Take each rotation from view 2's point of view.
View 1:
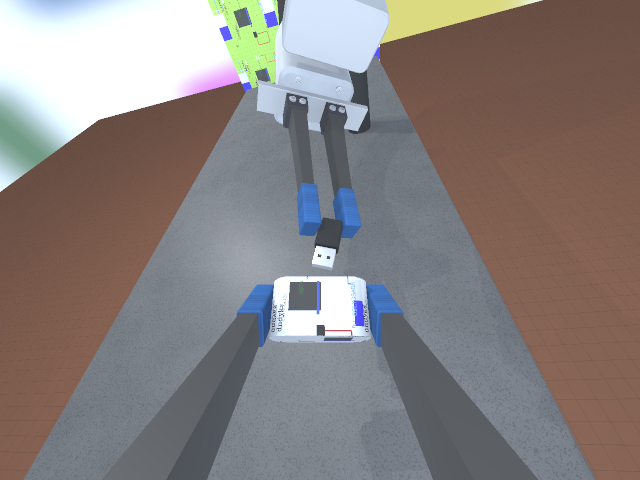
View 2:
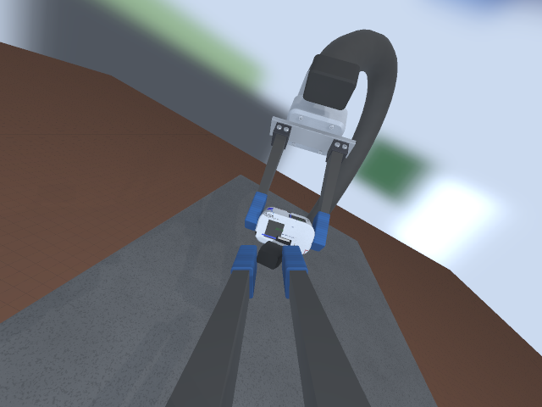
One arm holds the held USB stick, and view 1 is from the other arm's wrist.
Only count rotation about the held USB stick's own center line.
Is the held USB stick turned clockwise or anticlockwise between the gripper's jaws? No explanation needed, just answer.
Clockwise
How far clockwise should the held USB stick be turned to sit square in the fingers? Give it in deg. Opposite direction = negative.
-18
